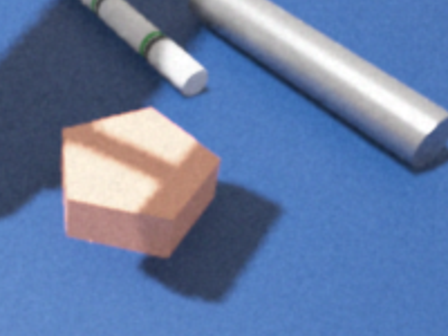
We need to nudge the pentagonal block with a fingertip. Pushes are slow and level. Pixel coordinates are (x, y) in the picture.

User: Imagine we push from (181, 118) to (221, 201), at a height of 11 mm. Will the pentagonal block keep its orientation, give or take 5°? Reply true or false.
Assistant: false
